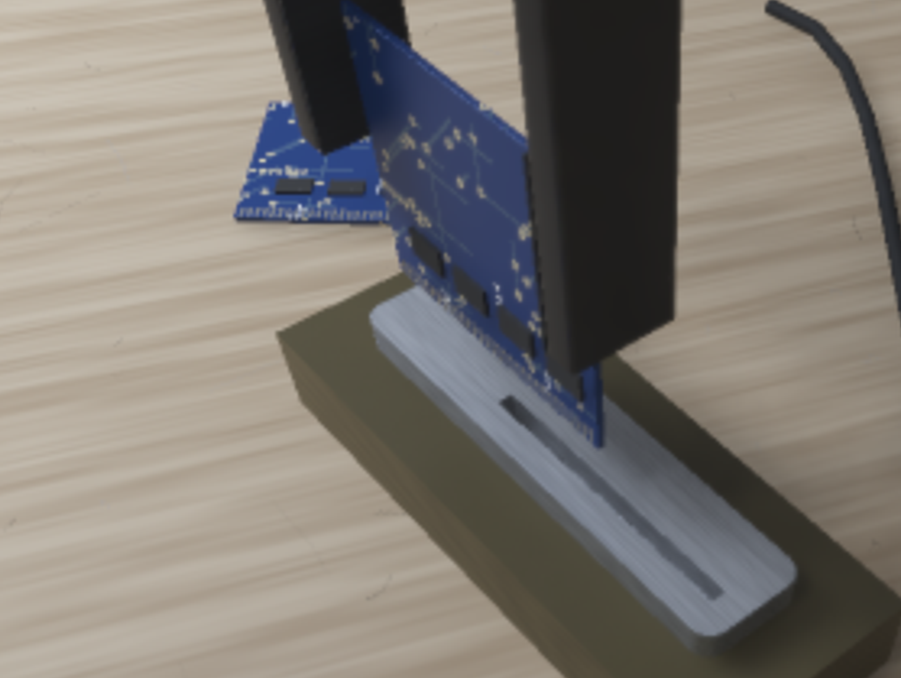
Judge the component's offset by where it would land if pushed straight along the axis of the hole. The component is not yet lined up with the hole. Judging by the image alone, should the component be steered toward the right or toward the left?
Toward the right
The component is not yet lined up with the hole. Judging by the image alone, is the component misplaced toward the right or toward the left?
Toward the left
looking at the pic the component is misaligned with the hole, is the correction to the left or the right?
to the right
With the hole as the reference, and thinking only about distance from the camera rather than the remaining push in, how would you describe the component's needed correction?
Closer to the camera
